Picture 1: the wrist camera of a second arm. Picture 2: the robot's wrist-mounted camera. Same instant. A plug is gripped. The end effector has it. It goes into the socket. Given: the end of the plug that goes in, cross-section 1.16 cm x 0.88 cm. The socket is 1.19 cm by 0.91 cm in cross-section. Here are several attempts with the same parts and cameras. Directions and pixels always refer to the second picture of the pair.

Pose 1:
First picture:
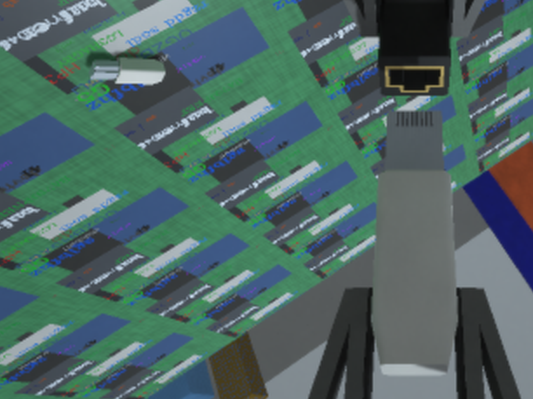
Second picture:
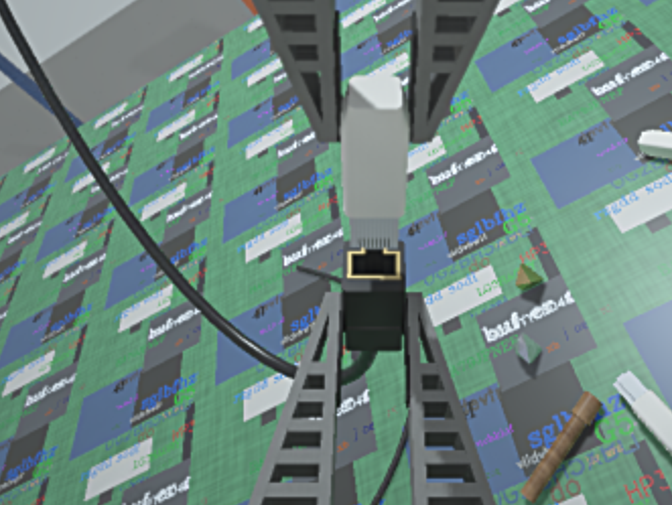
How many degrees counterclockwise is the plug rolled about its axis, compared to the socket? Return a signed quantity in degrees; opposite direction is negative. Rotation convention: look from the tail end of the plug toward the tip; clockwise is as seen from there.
0
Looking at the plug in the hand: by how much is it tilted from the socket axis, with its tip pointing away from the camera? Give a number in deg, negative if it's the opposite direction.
0
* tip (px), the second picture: (374, 237)
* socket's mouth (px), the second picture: (374, 264)

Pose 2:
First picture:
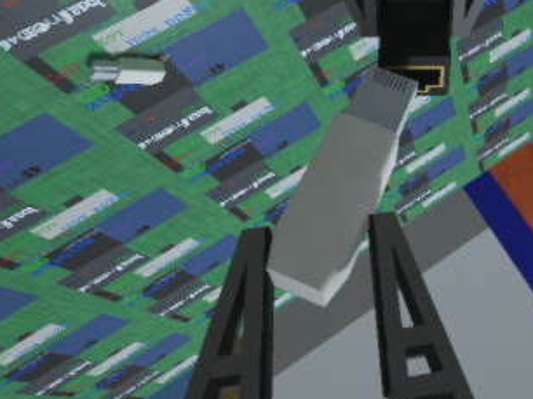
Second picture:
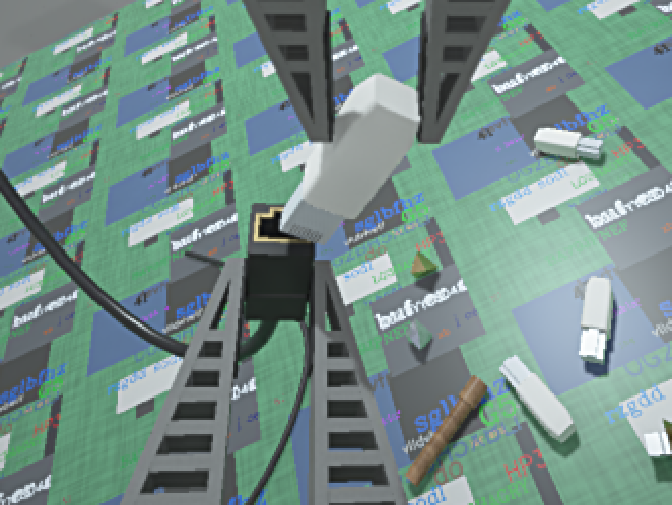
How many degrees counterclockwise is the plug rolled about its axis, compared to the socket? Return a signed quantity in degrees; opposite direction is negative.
-5
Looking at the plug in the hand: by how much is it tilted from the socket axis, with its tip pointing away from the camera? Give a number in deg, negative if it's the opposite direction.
0
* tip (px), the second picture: (303, 228)
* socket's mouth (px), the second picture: (282, 228)

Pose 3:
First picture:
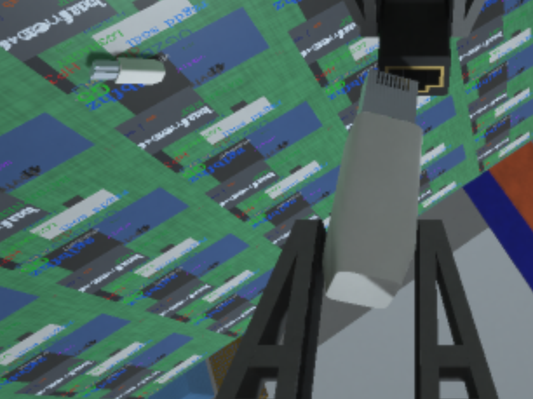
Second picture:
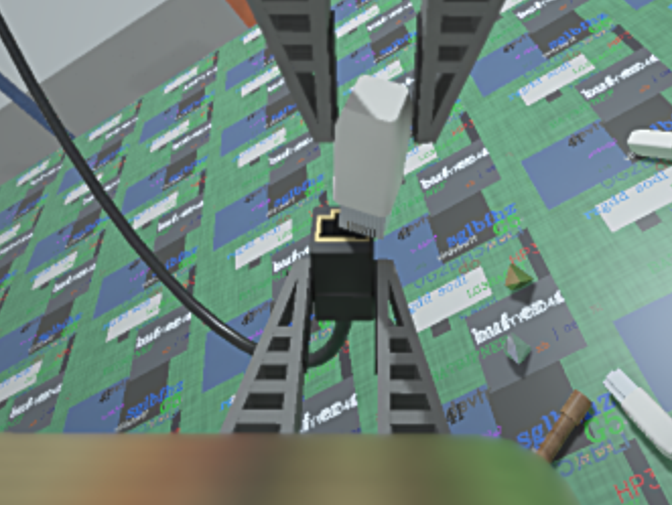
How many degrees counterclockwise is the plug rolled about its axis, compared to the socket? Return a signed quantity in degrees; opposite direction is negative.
-18
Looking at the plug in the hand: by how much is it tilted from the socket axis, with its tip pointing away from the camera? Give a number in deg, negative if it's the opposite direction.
10
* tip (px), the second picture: (365, 223)
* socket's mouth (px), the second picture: (343, 228)

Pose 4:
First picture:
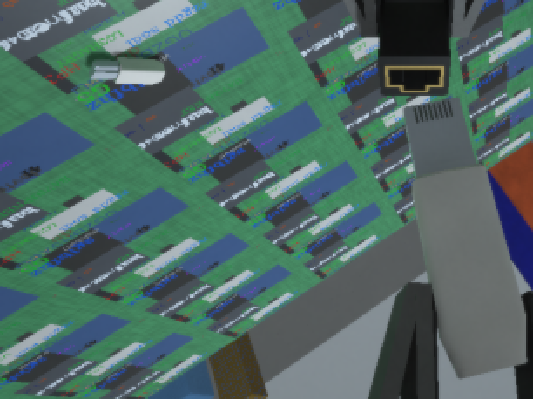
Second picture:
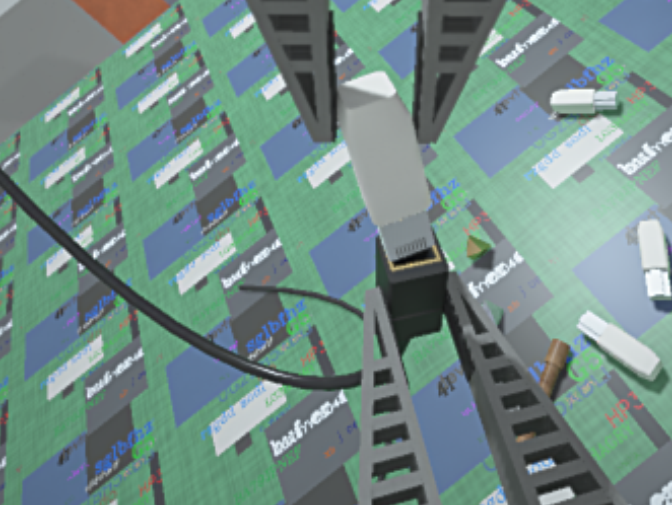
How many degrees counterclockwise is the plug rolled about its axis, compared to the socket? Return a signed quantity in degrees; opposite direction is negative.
2
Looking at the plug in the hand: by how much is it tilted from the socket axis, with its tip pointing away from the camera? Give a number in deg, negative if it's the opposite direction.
-4
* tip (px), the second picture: (408, 244)
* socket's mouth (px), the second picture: (411, 252)

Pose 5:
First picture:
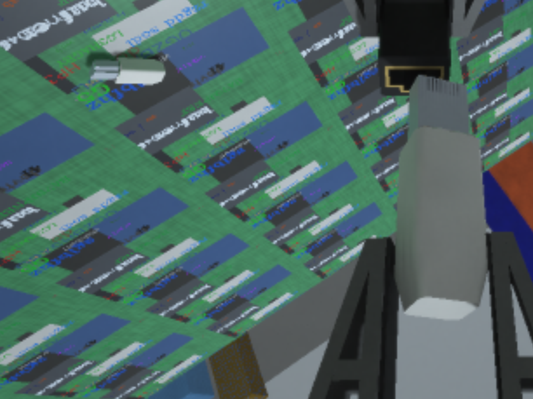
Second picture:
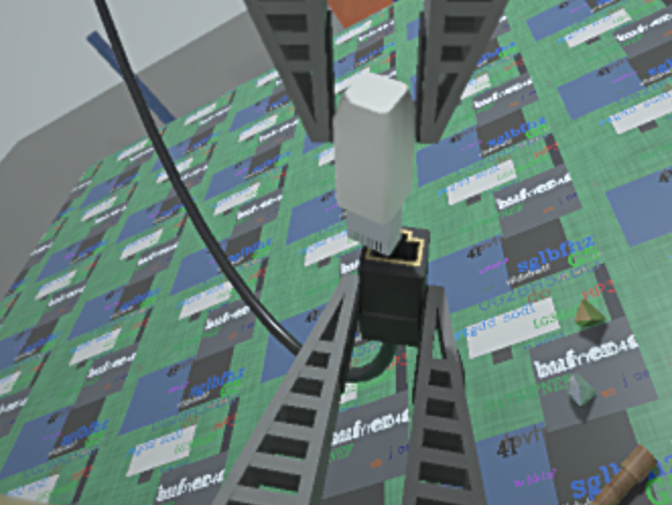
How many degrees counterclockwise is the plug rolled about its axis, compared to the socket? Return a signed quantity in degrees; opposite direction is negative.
-19
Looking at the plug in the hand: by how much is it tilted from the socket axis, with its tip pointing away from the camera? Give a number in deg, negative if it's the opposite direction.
3
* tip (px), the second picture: (374, 237)
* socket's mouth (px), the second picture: (395, 249)

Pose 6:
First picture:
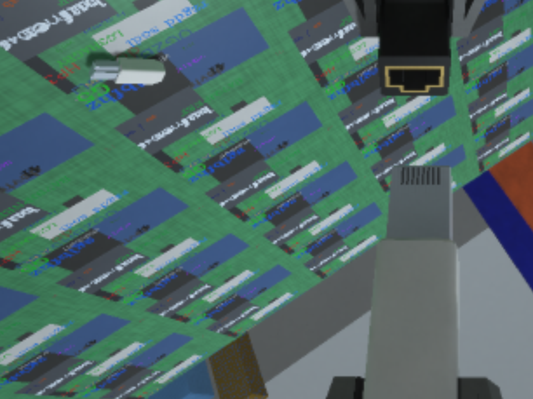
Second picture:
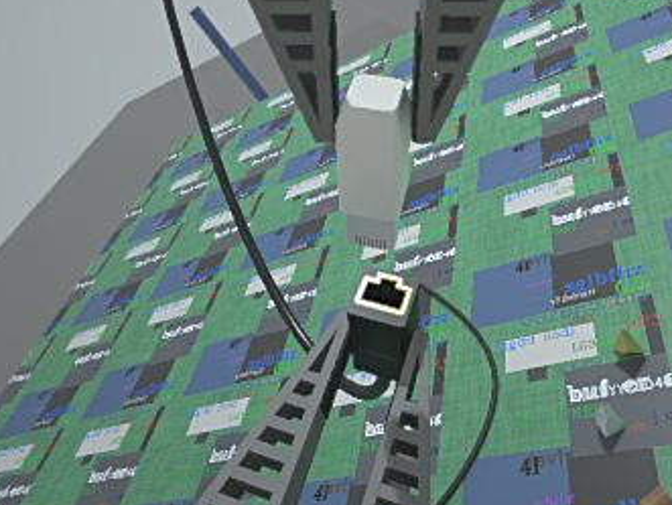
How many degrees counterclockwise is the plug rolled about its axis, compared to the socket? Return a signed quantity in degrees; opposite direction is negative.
6
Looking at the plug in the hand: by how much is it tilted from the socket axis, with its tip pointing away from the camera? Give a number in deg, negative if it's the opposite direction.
1
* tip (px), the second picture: (373, 237)
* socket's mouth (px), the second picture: (383, 295)
